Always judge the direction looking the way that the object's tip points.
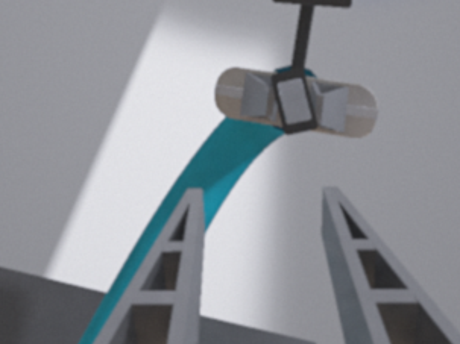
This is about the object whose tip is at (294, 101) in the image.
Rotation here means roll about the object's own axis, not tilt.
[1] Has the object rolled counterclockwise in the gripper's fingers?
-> no

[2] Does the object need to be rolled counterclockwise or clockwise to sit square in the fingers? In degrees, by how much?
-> counterclockwise, 21 deg

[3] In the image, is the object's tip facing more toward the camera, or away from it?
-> toward
